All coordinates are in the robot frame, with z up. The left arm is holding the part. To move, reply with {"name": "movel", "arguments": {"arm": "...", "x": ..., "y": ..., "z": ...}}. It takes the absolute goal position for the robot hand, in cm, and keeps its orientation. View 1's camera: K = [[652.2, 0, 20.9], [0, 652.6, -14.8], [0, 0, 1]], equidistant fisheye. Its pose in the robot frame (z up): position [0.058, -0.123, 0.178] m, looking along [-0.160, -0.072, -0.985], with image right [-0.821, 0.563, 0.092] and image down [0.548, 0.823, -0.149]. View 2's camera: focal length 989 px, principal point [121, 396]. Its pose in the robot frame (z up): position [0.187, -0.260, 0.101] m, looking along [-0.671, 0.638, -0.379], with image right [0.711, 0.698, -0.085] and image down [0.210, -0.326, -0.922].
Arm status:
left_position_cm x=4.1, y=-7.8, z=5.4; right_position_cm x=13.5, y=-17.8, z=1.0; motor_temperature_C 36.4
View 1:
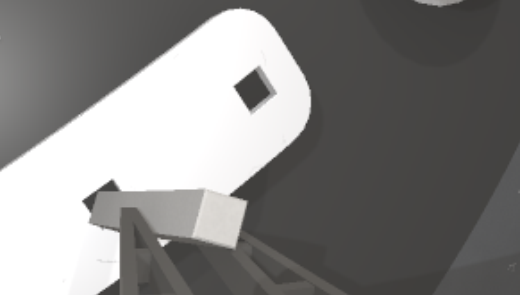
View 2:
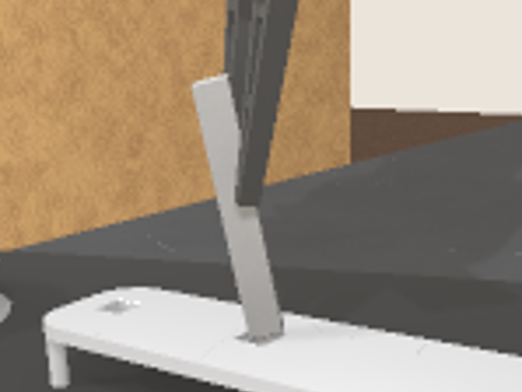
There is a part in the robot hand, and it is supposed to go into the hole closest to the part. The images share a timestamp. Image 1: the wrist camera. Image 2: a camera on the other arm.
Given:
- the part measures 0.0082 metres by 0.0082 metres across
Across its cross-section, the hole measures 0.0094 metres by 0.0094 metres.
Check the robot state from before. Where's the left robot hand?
x=4.1, y=-7.8, z=5.4
